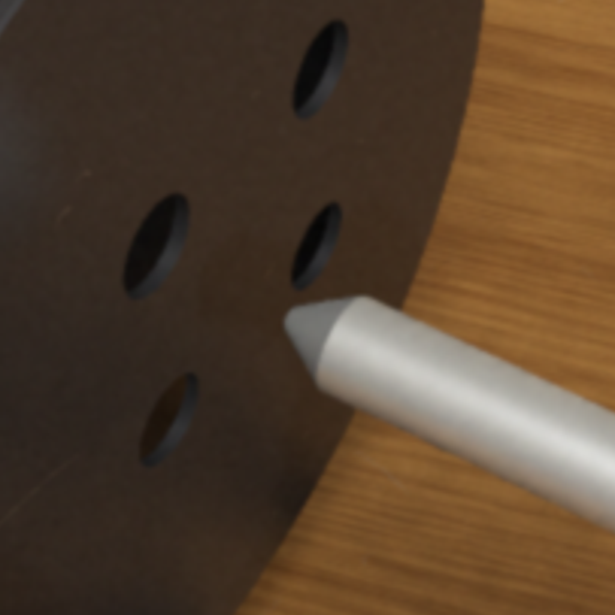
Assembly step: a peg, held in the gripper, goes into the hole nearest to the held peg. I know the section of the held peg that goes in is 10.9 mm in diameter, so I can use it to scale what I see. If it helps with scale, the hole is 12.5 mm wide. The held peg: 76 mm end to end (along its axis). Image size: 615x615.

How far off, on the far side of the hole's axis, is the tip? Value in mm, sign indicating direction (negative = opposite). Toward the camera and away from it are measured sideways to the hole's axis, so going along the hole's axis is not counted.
0.1
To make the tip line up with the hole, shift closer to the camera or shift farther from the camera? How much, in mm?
0.1 mm closer
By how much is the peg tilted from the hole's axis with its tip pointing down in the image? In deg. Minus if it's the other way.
0
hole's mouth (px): [157, 246]
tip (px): [290, 318]
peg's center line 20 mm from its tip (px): [457, 398]
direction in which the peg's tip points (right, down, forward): [-0.87, -0.41, 0.28]
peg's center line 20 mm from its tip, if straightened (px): [457, 398]
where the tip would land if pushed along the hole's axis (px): [154, 253]
